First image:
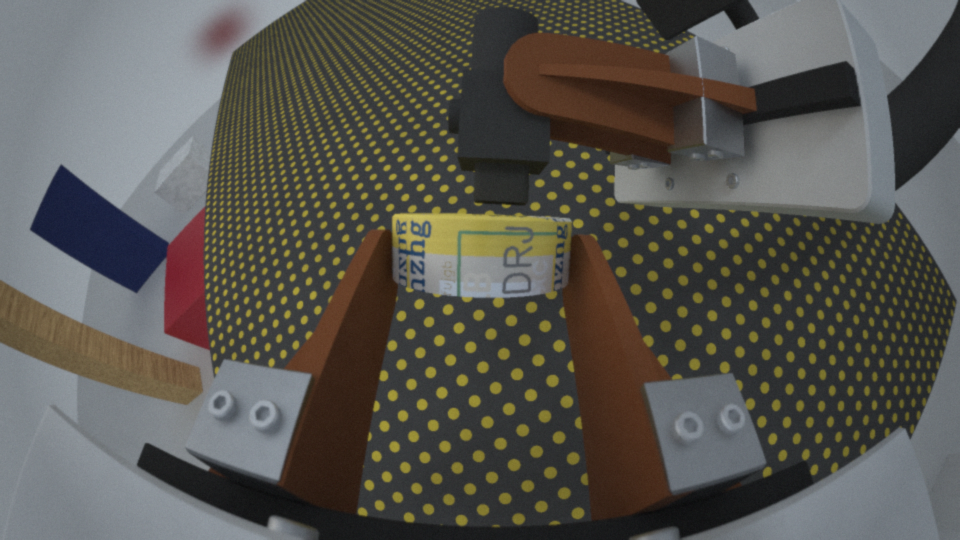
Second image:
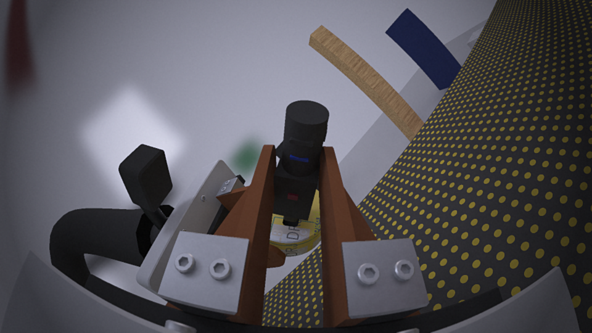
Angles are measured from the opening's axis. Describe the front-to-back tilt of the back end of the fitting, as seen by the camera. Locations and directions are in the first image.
Leaning away from the camera
